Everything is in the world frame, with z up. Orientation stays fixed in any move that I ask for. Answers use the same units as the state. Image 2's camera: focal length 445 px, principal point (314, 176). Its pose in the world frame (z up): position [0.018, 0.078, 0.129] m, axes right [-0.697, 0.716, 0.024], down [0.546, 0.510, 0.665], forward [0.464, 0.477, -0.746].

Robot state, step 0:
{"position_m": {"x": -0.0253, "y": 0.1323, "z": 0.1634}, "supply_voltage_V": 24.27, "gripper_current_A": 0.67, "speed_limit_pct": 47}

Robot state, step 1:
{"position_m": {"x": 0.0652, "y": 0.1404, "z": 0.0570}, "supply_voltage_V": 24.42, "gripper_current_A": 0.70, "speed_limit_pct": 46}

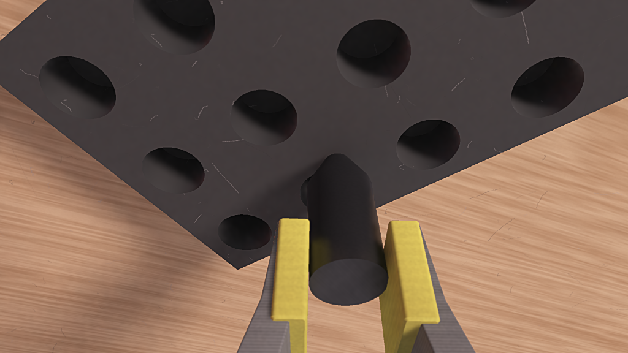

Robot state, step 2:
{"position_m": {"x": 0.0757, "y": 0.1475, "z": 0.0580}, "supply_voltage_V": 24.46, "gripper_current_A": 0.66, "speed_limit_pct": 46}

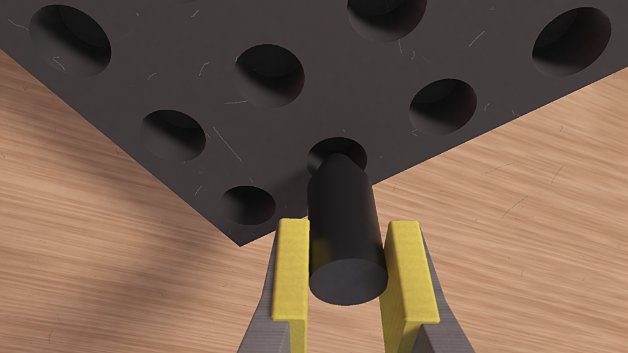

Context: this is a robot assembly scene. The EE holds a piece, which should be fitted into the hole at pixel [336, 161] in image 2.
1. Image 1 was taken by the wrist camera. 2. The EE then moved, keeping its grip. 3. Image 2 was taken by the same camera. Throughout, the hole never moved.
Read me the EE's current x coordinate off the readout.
0.0757 m
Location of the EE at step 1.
{"x": 0.0652, "y": 0.1404, "z": 0.0570}
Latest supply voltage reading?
24.46 V
